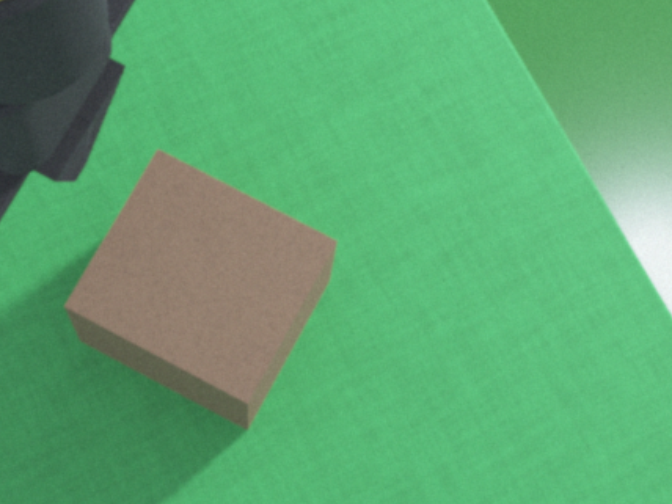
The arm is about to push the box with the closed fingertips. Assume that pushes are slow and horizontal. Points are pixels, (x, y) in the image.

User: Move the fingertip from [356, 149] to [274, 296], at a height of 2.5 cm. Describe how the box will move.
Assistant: It slides, and turns clockwise by about 20° (seen from above).
